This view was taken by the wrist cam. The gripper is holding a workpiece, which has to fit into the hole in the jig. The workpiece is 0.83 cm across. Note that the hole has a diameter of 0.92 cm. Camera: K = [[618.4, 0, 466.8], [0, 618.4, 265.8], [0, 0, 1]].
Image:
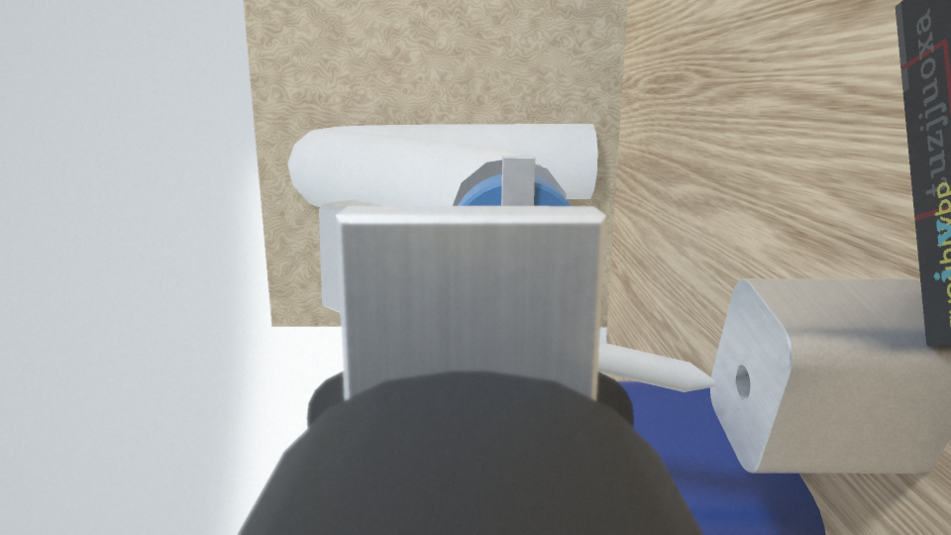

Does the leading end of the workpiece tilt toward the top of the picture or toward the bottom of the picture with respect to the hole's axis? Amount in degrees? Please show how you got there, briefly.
Leading end at [713, 383]
20 mm back along its center line: [642, 366]
If it were straight, that would be at [640, 383]
The difference has a component of 16.3 px toward the top of the picture
At about 3.68 px/mm, that's 16.3 / 3.68 = 4.4 mm
Its rear end leans asin(4.4 / 20) = 13° that way, so its leading end points toward the bottom of the picture
=> 13° down

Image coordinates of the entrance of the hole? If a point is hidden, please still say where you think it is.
[742, 382]

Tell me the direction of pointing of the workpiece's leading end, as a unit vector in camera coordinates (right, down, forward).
[0.97, 0.22, -0.02]

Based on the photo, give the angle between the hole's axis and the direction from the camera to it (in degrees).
66

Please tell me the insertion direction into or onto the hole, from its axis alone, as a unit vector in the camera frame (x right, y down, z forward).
[1.00, 0.00, 0.00]

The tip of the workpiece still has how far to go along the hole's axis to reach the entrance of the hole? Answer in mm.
8.0 mm

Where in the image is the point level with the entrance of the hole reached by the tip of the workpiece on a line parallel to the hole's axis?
[742, 383]

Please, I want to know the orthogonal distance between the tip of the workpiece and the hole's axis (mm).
0.2
